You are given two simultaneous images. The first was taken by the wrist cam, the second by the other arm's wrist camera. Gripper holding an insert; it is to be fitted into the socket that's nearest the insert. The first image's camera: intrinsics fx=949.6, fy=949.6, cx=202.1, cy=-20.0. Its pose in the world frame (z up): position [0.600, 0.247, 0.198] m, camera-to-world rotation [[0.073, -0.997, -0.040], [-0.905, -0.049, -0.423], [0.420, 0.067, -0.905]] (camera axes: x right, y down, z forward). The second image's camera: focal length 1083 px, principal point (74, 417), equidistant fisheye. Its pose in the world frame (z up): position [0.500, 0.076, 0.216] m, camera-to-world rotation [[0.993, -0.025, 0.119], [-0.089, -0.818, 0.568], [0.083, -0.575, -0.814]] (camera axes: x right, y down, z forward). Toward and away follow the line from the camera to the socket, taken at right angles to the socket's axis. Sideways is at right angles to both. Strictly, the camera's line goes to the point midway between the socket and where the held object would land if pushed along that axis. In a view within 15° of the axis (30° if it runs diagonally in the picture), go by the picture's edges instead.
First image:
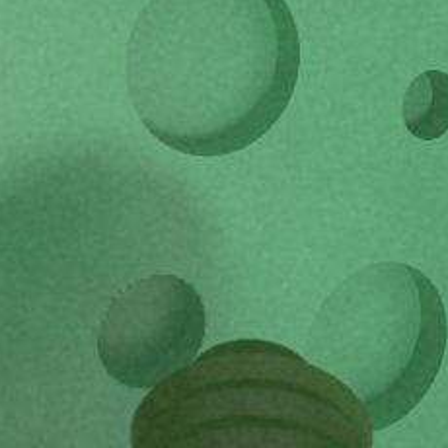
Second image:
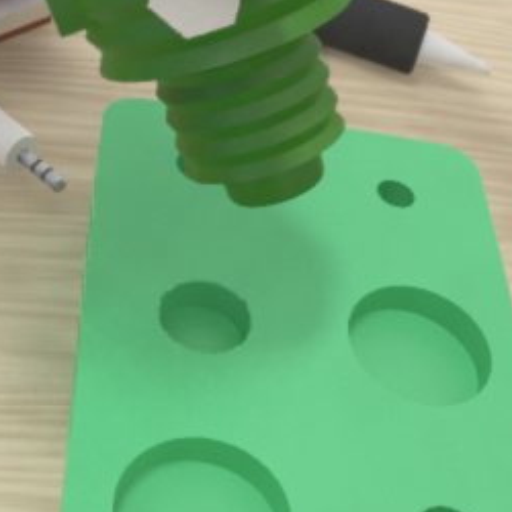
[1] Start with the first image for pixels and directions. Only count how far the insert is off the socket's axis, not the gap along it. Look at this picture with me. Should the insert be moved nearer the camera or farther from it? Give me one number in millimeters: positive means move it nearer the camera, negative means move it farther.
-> -5.1 mm

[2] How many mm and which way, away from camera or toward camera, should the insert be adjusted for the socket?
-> 5.1 mm away from the camera.

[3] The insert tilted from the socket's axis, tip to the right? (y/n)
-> Yes

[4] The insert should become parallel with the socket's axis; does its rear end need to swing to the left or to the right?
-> Right
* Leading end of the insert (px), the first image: (249, 387)
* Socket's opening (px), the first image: (154, 333)
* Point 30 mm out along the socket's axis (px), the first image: (253, 440)
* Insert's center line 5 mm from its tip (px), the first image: (250, 426)
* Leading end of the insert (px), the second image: (277, 183)
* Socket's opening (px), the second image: (205, 315)
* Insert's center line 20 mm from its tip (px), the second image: (237, 65)
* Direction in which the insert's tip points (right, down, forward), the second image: [0.36, 0.78, 0.51]
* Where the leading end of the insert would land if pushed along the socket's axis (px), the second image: (239, 310)
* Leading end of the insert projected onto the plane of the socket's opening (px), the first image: (150, 290)

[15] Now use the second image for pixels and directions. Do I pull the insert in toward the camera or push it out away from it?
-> Pull it in toward the camera, 3.3 mm.

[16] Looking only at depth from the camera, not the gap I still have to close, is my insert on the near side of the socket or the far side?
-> It's on the far side.

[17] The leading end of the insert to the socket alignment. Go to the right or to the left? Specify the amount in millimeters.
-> 5.4 mm left

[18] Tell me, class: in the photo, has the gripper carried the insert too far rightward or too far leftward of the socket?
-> It has carried it too far rightward.
